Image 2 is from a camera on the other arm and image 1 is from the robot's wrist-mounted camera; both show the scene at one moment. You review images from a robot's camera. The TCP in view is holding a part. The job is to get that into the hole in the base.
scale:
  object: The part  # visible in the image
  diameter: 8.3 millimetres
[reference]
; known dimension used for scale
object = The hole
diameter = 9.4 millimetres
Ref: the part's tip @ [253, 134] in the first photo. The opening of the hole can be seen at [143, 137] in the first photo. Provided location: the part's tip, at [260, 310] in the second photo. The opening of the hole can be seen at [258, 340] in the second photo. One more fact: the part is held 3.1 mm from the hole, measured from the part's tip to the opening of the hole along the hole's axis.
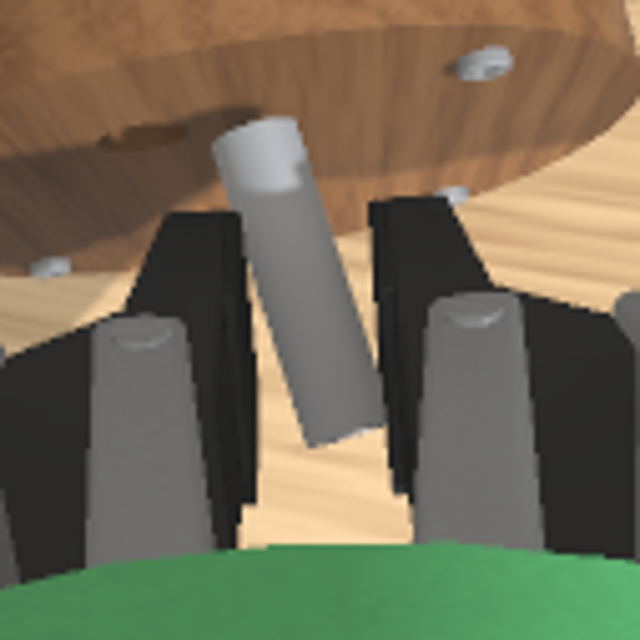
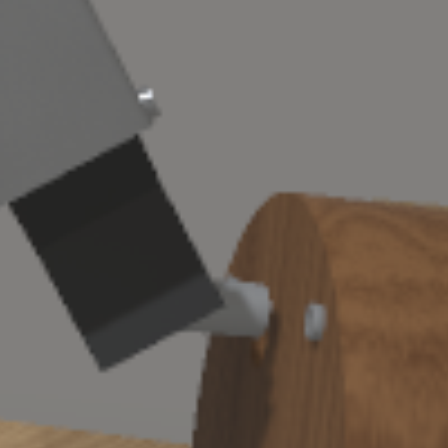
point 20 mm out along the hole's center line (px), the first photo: [175, 336]
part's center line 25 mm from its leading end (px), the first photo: [335, 386]
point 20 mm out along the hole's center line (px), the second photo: [136, 329]
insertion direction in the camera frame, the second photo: [0.97, 0.10, 0.22]
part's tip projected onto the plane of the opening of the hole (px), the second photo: [279, 312]
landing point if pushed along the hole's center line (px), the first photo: [248, 103]
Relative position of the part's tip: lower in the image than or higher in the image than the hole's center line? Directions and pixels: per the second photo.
higher
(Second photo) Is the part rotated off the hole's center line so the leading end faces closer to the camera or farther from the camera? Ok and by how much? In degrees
farther, 7 deg
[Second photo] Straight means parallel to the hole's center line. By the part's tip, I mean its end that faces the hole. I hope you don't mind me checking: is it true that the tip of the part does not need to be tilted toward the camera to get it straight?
No
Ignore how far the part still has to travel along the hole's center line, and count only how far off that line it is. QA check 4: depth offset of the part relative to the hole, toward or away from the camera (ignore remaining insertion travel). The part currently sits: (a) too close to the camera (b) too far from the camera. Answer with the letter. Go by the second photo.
a
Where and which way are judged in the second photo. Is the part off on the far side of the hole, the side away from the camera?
No
